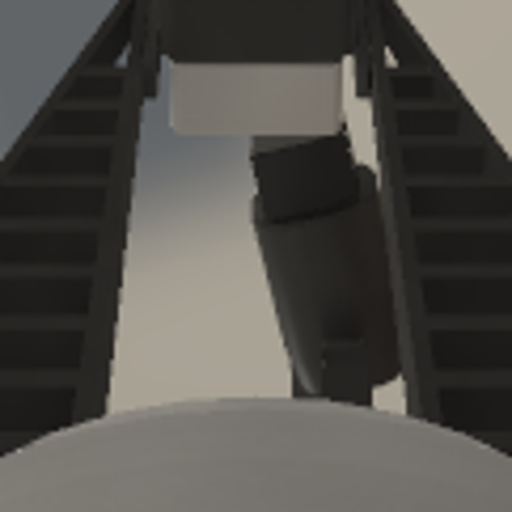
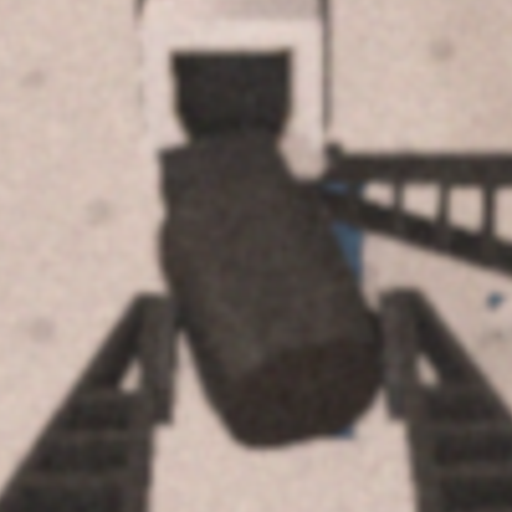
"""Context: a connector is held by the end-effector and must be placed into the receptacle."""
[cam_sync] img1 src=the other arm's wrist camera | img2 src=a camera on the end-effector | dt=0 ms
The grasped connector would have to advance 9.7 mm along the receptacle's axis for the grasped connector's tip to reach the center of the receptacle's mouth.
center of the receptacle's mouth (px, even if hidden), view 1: (256, 82)
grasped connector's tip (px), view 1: (297, 126)
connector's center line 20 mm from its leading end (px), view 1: (328, 250)
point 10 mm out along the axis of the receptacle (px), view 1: (256, 139)
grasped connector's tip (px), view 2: (214, 177)
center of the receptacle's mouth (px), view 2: (233, 102)
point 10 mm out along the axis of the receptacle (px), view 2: (232, 136)
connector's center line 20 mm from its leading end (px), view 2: (259, 285)
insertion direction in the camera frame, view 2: [-0.01, -0.45, 0.89]
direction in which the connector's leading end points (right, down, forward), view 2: [-0.30, -0.63, 0.72]
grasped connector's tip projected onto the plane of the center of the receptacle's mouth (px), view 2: (216, 142)
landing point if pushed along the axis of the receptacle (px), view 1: (298, 72)
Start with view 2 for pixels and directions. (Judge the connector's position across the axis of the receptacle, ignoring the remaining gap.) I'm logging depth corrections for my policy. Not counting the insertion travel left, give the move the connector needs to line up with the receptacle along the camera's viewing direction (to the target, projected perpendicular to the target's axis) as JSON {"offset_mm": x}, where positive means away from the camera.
{"offset_mm": -6.2}
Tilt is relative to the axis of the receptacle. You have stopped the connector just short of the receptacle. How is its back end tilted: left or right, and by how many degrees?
Right, 17.7°
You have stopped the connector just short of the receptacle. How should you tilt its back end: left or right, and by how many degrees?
Left, 17.7°
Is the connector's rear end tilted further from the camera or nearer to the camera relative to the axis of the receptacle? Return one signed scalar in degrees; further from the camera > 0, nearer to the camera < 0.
13.2
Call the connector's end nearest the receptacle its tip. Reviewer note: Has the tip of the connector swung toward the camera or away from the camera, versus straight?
The tip has swung 13.2° toward the camera.
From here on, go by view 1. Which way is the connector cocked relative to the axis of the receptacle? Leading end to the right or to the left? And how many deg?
14.2° left
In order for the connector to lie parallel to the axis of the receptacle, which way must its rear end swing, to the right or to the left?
left
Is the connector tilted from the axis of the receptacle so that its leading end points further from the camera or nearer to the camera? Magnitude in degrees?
16.9° further
